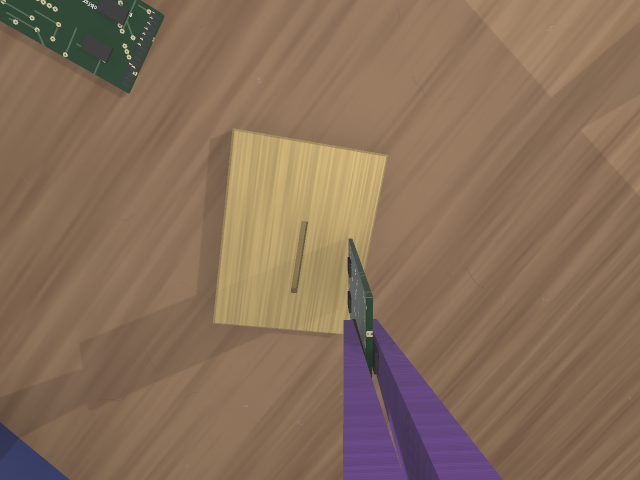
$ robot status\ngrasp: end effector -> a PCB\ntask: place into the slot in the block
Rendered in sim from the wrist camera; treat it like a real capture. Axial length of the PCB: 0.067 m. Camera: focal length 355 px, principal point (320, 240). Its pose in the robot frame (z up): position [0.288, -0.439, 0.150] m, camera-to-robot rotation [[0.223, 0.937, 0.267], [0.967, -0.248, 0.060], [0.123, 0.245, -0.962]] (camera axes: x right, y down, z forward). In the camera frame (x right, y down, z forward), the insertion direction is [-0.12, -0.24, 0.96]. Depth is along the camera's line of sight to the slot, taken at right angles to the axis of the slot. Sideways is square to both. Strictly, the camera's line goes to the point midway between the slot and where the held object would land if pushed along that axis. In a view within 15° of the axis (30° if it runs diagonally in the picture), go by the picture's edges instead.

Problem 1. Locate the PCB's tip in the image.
(350, 273)

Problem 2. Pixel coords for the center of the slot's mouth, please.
(299, 257)

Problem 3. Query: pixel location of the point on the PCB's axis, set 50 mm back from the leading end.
(362, 326)

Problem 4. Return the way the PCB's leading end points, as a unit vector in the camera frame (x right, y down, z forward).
[0.02, -0.21, 0.98]

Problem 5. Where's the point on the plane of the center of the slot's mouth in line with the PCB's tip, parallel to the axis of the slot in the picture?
(348, 271)

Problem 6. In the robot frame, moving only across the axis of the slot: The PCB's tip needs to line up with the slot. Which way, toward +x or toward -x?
-x

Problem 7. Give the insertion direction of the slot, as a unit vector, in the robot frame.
[0.00, 0.00, -1.00]

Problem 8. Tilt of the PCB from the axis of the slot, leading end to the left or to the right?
Right

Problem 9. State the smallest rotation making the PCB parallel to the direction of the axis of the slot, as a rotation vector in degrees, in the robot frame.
[-7, 4, 0]

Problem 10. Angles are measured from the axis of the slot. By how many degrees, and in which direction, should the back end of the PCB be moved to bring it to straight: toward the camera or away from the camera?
5.1°, away from the camera

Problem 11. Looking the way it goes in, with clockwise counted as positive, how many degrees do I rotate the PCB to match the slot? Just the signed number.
+10.2

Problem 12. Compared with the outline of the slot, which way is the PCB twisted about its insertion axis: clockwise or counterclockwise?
It's twisted counterclockwise.

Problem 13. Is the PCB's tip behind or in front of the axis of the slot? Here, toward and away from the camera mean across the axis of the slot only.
Behind

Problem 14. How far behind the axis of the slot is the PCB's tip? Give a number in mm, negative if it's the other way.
14.4

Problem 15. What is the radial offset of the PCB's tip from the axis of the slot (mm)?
22.4 mm
